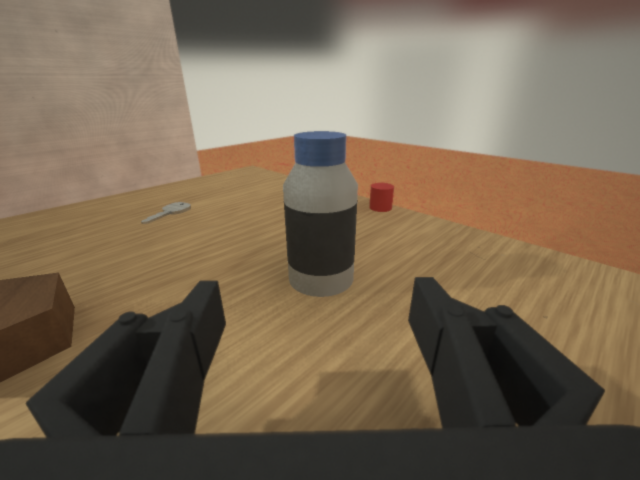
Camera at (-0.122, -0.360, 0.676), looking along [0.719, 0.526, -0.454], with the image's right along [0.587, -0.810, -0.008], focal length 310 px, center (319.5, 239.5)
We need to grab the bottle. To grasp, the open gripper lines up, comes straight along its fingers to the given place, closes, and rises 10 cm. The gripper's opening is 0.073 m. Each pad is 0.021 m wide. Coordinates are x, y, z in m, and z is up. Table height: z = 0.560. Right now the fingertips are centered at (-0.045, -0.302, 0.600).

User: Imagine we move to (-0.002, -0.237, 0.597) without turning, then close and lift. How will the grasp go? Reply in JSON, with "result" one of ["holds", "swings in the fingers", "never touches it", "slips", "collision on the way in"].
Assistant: {"result": "collision on the way in"}

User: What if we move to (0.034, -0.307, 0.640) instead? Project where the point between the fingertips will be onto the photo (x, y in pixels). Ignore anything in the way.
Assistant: (417, 159)

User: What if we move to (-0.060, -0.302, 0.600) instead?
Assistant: (292, 323)

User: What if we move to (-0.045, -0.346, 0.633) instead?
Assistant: (448, 259)

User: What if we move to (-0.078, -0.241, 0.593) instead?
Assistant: (155, 301)

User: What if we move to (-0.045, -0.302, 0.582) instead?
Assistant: (317, 335)

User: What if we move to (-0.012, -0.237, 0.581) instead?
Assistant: (263, 259)

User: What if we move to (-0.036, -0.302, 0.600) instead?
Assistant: (330, 289)

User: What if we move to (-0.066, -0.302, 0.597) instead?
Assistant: (280, 340)
